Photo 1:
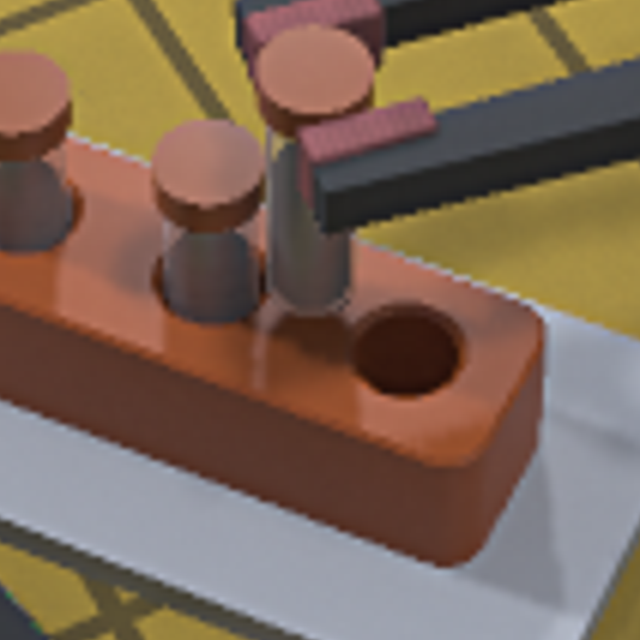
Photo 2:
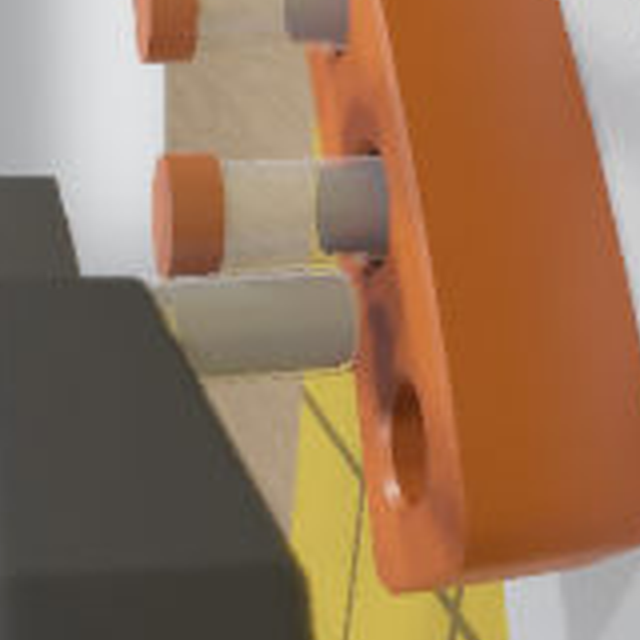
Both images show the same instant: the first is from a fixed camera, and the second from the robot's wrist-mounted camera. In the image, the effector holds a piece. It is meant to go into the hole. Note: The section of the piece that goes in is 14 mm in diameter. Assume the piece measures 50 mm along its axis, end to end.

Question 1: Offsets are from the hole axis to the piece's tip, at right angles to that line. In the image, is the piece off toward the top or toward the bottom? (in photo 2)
Top
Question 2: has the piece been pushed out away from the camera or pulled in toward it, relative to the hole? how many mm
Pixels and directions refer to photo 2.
pushed out away from the camera, 2 mm
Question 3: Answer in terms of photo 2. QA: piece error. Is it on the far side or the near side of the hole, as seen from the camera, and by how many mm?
Far side, 2 mm
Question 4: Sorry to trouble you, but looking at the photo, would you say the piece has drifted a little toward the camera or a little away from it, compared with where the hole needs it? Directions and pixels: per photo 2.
away
